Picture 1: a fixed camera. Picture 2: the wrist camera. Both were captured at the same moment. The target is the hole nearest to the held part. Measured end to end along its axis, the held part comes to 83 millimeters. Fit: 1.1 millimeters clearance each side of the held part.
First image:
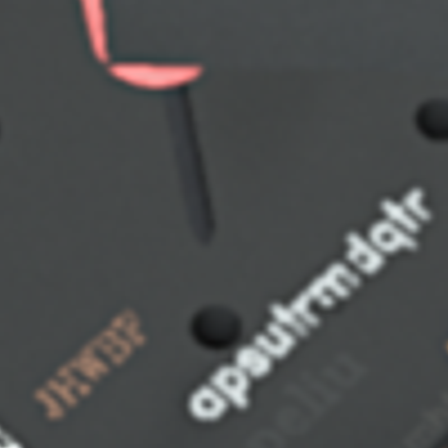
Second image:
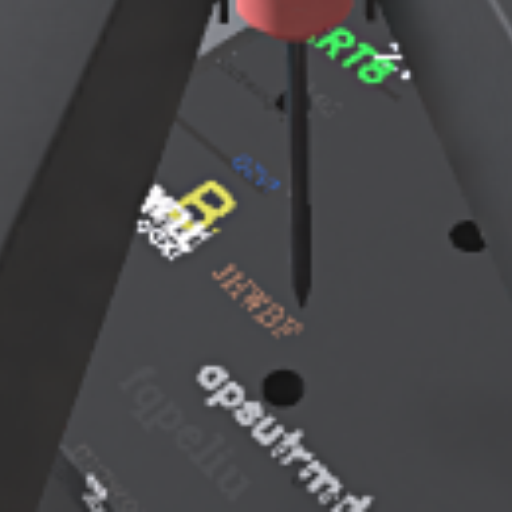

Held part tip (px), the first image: x=206, y=245
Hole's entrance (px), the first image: x=216, y=327
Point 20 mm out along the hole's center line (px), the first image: x=222, y=189
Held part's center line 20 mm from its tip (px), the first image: x=177, y=107
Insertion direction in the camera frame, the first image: [0.04, 0.53, 0.85]
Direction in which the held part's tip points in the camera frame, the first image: [0.16, 0.51, 0.84]
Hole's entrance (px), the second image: x=283, y=388
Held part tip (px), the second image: x=302, y=308
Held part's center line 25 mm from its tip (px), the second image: x=295, y=65
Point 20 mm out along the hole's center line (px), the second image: x=279, y=225
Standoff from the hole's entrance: 9.2 mm
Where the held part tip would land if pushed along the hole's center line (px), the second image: x=303, y=380
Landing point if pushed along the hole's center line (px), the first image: x=204, y=307
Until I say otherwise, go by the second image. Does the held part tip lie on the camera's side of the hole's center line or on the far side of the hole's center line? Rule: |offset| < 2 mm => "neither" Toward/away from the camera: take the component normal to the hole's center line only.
neither
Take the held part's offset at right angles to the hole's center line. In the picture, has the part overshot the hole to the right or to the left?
It has overshot to the right.
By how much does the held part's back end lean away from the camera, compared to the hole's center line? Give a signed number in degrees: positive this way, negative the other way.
7
